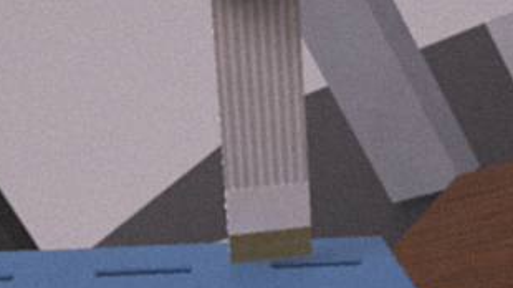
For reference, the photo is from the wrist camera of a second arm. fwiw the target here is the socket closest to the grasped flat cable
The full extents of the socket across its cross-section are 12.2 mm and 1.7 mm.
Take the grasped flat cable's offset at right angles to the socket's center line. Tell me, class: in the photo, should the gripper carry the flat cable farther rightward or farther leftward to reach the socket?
It should carry it farther rightward.
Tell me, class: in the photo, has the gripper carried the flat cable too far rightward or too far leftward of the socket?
It has carried it too far leftward.
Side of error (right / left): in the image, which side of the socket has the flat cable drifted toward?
Left
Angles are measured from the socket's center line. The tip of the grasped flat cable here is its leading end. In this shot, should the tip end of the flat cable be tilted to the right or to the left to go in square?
It should be tilted to the left.
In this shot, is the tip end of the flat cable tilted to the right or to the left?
It's tilted to the right.
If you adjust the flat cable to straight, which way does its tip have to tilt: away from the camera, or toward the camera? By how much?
Away from the camera, 3.4 degrees
